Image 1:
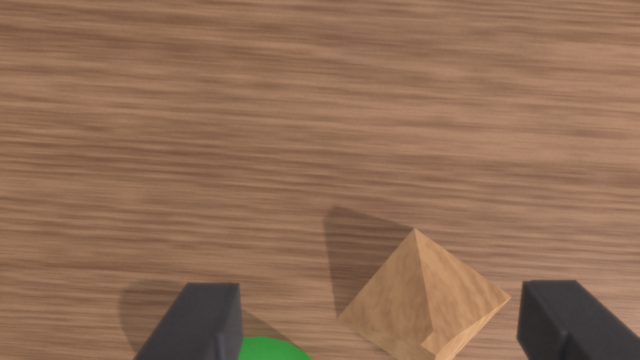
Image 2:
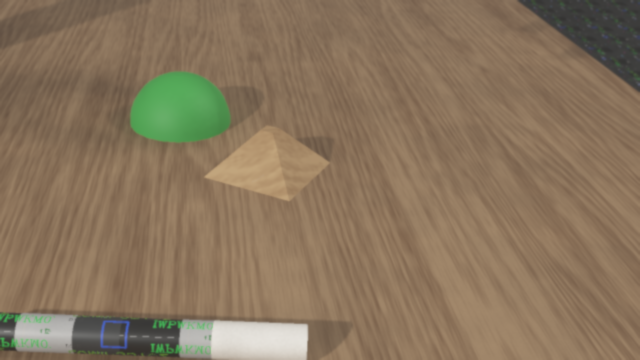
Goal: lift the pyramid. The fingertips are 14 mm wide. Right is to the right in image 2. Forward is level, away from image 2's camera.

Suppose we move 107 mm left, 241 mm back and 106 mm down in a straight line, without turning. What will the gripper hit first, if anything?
Nothing
